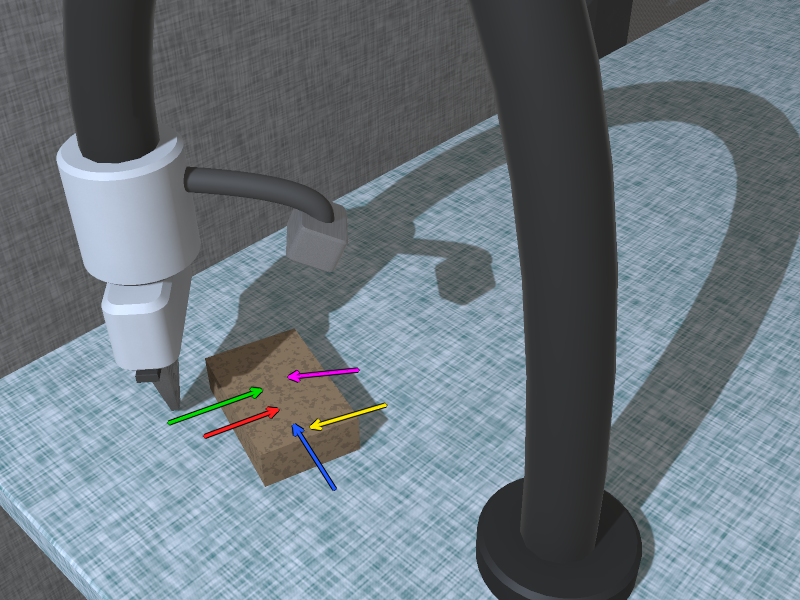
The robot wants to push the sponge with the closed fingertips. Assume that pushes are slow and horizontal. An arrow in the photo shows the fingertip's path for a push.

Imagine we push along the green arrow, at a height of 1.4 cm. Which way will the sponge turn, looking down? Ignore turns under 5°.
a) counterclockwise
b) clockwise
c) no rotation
b
